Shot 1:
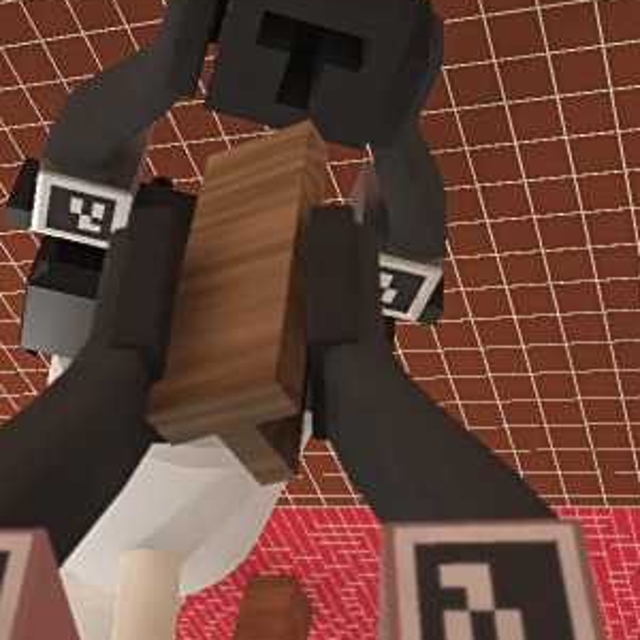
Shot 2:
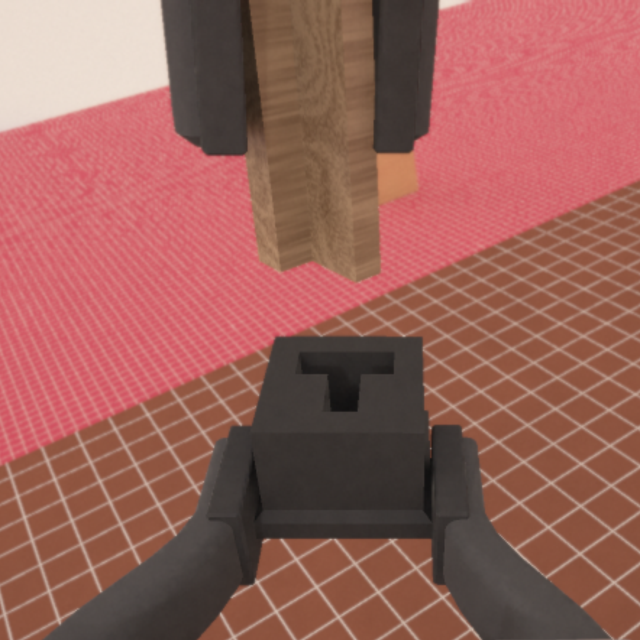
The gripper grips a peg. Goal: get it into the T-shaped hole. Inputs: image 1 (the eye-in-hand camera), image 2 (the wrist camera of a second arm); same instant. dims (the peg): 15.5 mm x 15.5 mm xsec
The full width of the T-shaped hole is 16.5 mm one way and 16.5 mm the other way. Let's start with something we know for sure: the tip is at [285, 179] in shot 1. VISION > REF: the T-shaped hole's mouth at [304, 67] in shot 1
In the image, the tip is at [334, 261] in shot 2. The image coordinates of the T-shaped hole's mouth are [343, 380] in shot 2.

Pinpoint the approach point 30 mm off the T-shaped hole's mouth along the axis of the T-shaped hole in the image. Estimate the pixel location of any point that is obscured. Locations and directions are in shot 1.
[284, 208]

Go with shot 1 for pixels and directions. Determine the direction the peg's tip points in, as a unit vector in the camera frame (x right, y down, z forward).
[0.06, -0.63, 0.77]

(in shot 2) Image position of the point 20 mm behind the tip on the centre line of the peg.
[323, 118]

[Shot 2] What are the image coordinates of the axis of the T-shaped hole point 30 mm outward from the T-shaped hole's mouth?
[332, 210]

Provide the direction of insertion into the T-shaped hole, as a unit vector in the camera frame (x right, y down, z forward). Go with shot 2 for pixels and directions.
[-0.01, 0.79, 0.61]

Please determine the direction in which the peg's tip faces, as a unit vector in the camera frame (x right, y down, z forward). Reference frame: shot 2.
[0.01, 0.83, 0.56]

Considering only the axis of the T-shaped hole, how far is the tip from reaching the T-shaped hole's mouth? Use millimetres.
23 mm

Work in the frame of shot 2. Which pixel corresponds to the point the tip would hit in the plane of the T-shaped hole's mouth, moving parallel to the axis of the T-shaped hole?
[342, 386]

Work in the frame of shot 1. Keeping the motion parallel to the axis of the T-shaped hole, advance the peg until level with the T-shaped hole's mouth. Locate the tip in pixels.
[301, 75]

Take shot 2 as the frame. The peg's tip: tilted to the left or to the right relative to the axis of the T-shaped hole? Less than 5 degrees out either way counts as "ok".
ok

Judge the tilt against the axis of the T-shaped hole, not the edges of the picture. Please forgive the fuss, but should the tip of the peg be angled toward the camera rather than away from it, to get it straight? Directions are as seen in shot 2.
No

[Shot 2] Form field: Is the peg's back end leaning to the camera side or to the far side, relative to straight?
The back end leans 4° to the far side.

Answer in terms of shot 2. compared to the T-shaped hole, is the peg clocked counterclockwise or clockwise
counterclockwise

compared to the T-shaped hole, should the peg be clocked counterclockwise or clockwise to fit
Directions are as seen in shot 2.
clockwise

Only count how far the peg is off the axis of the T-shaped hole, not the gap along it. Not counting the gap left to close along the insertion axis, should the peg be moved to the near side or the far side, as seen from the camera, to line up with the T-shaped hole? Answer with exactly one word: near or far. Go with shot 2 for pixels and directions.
far

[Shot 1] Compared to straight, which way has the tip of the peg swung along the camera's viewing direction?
Away from the camera
